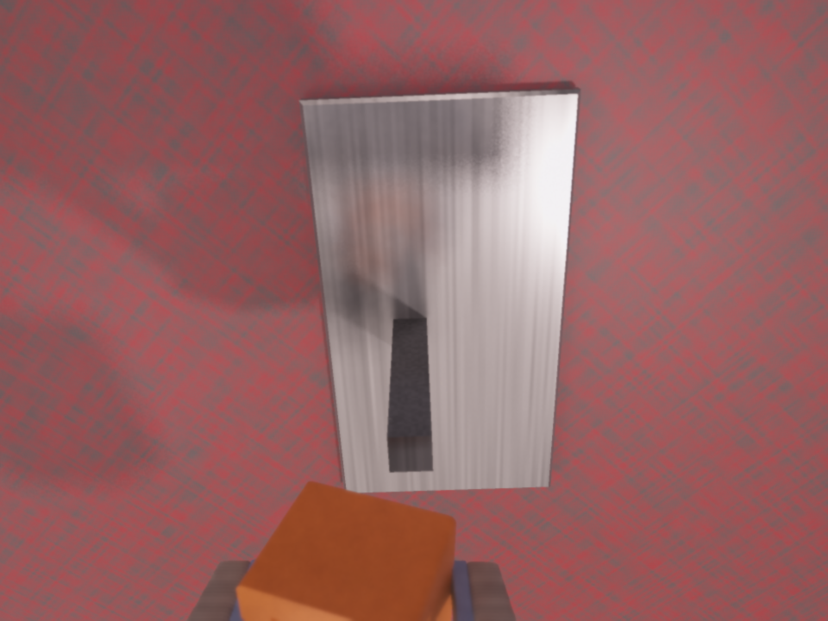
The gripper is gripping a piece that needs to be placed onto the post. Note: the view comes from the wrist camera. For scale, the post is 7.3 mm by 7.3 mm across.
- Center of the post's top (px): (410, 454)
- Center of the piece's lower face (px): (380, 552)
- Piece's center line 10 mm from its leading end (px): (352, 612)
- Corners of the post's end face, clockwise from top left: (386, 437), (432, 435), (433, 471), (389, 472)
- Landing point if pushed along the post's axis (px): (385, 463)

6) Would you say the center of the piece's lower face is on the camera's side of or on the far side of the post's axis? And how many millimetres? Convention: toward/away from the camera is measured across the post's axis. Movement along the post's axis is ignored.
2.0 mm to the far side

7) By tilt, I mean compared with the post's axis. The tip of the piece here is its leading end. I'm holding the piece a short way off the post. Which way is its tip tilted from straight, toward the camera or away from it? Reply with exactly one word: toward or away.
toward

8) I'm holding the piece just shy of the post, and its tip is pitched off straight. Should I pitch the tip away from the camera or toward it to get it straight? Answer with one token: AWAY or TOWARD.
AWAY

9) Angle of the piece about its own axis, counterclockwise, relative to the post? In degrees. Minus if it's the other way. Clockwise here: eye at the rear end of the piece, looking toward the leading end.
-3
